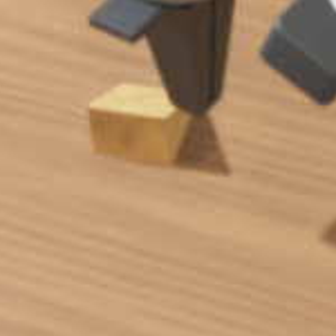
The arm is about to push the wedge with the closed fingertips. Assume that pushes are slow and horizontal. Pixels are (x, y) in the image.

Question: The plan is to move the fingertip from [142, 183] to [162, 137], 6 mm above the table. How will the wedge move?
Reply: It slides, and turns counterclockwise by about 30° (seen from above).
